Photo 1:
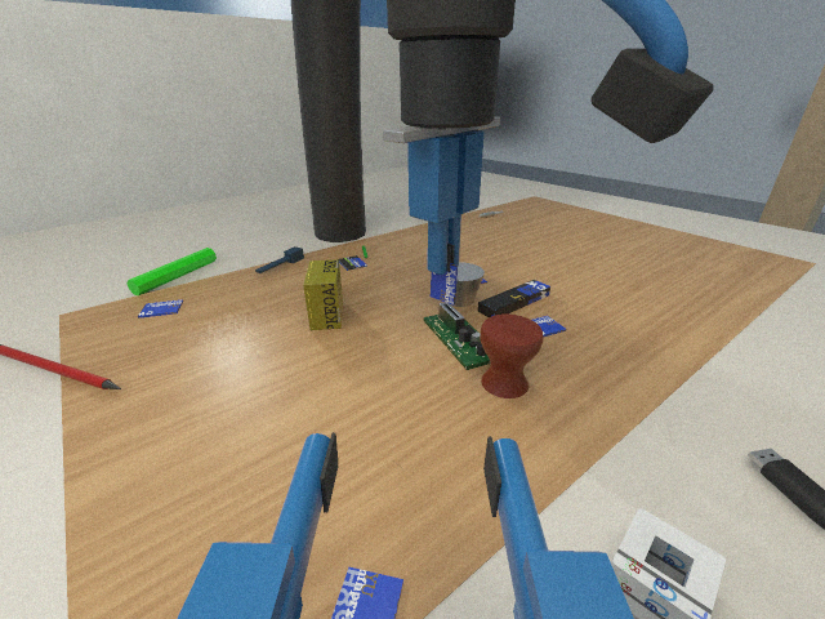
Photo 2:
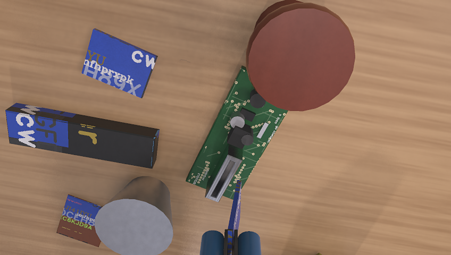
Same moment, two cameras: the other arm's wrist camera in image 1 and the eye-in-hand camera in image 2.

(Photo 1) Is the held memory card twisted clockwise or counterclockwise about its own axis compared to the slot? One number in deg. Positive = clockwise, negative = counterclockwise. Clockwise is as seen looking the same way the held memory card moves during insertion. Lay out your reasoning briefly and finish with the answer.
Across its leading end, its midline runs from (430,296) to (454,305)
Matched to the slot, that would run from (435,295) to (449,306)
So it's rolled about 24° counterclockwise
=> -24

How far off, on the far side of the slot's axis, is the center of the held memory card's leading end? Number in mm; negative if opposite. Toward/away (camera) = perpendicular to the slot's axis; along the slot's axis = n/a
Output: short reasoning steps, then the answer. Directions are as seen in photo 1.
Photo 1: leading end at (442,300), slot at (451,310)
Photo 2: leading end at (238,199), slot at (223,179)
Let g be the gap along the axis, d the offset away from photo 1's camera, and s the offset to the right in photo 1
s ≈ -7.7 mm
In photo 1 it looks 7.2 mm out along the axis: 0.87 g + 0.49 d + 0.01 s = 7.2
In photo 2 it looks 8.6 mm across the axis (right is positive): -0.74 d - 0.67 s = 8.6
Solving: g = 11.0 mm, d = -4.6 mm
=> -4.6

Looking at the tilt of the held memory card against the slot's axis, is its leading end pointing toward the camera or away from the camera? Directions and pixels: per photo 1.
Toward

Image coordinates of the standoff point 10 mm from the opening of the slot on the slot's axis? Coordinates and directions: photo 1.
(452,299)

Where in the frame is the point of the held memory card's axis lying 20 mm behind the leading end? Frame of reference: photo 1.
(443,276)

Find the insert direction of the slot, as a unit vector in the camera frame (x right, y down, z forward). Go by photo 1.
[0.01, 0.87, 0.49]

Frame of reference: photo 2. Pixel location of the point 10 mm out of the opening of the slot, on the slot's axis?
(221,192)

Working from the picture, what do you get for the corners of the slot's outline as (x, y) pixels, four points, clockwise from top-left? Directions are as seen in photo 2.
(230,161), (235,163), (215,197), (211,195)

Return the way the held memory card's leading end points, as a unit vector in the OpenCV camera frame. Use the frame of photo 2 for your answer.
[0.13, -0.49, 0.86]

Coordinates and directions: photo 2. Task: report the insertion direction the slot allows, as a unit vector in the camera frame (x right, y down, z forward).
[0.04, -0.45, 0.89]

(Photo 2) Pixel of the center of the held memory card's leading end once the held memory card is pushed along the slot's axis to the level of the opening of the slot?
(239,185)

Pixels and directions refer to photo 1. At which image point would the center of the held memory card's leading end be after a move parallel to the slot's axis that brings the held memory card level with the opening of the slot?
(441,312)

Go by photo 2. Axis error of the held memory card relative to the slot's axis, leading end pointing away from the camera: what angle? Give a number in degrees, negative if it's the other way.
-3

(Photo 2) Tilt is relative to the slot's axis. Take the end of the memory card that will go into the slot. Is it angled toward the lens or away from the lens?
Toward the lens
